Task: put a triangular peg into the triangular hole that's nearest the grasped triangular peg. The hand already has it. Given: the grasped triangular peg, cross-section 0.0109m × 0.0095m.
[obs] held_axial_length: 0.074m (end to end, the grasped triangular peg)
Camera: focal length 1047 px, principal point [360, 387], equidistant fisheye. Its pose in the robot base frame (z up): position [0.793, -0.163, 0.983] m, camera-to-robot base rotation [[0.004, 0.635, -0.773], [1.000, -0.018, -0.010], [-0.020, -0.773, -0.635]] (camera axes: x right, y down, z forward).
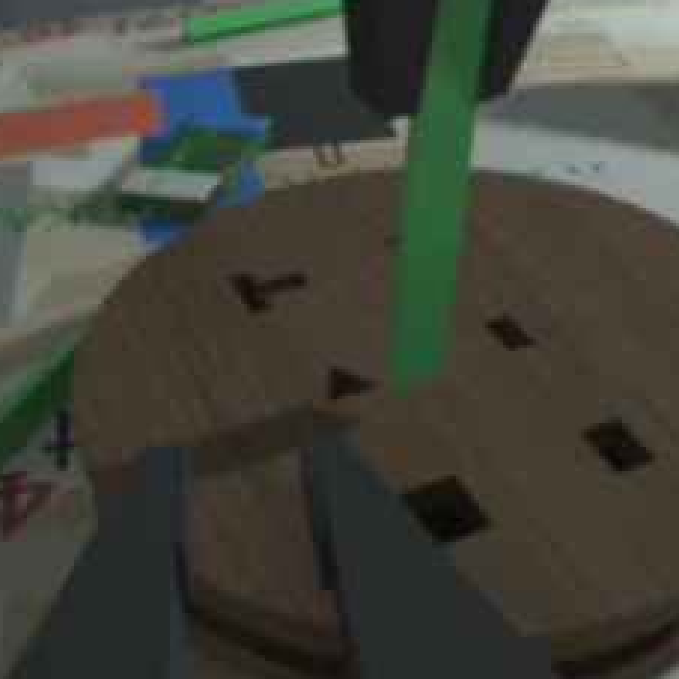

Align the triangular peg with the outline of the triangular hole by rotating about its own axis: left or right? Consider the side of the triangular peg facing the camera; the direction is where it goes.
Left
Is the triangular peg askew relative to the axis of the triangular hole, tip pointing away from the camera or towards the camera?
Away
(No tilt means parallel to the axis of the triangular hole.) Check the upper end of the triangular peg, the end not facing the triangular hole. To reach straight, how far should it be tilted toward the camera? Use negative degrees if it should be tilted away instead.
-3°
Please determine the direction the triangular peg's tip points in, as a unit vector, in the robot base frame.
[-0.05, -0.08, -1.00]
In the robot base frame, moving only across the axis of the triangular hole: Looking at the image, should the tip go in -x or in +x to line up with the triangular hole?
-x
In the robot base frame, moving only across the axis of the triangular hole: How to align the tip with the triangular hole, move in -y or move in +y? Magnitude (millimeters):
11.2 mm -y
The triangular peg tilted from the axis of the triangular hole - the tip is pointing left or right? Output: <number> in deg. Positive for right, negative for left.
-4
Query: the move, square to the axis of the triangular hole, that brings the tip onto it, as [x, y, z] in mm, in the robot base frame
[-4.8, -11.2, 0.0]
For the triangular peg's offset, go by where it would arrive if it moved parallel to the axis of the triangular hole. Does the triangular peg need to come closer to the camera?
No.
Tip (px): [405, 370]
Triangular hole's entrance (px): [344, 384]
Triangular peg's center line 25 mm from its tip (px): [419, 255]
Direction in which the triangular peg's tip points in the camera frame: [-0.06, 0.74, 0.67]
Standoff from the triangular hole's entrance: 7.0 mm
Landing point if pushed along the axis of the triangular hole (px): [405, 400]
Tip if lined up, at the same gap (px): [343, 354]
